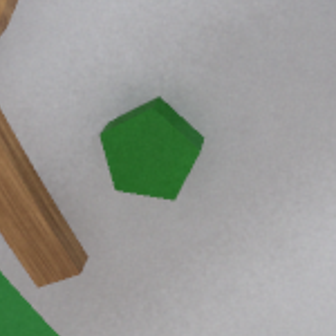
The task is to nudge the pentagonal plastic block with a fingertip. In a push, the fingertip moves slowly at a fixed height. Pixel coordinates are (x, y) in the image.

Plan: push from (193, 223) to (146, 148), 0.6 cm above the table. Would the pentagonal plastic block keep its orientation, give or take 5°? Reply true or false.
true
